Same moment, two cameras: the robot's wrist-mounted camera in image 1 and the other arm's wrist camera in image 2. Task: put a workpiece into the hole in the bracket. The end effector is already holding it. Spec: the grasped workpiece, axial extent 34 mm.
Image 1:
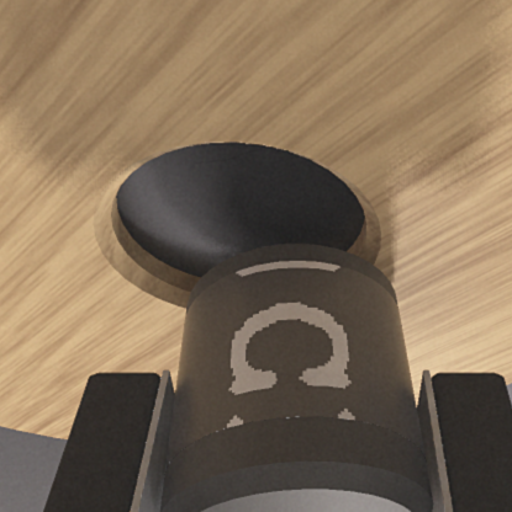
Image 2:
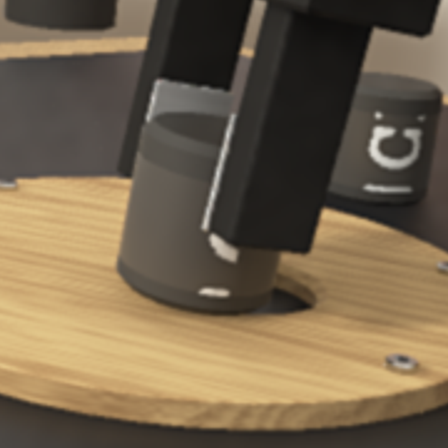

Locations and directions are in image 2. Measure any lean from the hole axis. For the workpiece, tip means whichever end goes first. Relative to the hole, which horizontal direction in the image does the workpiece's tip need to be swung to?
Right

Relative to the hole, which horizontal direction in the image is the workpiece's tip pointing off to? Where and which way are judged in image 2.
Left

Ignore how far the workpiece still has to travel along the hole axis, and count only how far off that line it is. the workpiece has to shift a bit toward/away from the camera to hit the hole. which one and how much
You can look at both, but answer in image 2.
away, 13.1 mm

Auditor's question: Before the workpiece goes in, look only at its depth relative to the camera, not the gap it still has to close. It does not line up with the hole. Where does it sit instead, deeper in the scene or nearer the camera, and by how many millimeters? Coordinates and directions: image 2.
Nearer the camera, 13.1 mm

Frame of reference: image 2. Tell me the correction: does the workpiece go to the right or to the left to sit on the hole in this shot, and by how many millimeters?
To the right, 8.5 millimeters

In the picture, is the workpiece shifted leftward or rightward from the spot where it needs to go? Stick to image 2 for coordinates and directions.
It's shifted leftward.
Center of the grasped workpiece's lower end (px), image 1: (292, 303)
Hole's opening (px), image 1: (239, 243)
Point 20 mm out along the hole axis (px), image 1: (226, 373)
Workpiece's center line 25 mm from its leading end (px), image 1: (296, 461)
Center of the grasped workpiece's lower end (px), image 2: (191, 288)
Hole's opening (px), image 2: (232, 281)
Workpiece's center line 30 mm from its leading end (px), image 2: (221, 151)
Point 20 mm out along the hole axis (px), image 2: (243, 193)
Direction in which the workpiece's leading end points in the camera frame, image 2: [-0.17, 0.93, 0.33]
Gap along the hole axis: 1.7 mm
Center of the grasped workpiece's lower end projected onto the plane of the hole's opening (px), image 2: (190, 296)
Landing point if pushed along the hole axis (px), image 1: (293, 294)

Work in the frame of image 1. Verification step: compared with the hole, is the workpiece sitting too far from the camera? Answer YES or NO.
YES

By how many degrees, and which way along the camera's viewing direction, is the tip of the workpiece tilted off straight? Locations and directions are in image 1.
5° away from the camera
